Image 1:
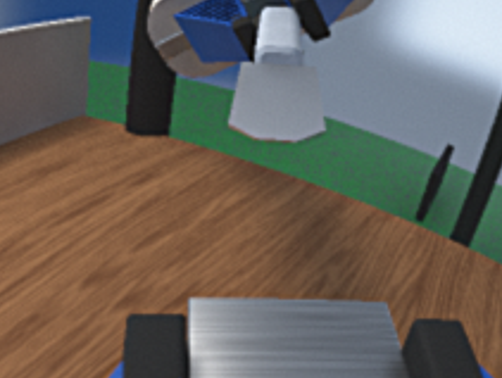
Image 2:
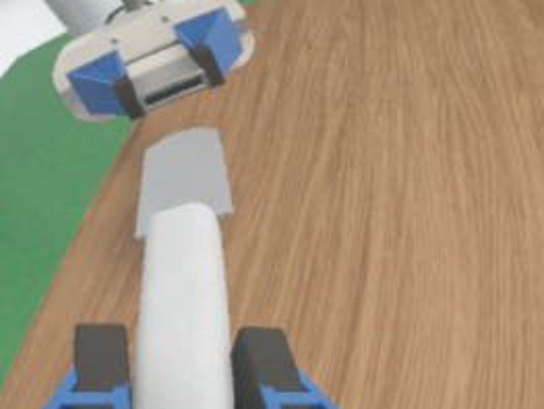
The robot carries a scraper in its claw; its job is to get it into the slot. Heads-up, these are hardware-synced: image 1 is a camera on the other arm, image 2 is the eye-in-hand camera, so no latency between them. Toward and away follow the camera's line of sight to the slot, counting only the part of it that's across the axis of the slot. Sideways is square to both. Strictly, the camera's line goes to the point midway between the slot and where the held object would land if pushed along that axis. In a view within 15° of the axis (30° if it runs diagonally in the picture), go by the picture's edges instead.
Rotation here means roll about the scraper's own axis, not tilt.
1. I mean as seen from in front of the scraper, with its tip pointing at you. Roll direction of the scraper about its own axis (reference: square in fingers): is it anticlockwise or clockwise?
clockwise
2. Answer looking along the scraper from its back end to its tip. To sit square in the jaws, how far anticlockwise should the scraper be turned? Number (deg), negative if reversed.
-27
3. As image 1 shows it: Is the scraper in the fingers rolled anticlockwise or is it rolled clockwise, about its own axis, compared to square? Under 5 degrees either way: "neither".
clockwise
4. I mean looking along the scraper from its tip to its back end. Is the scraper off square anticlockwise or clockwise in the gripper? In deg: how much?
27 degrees clockwise
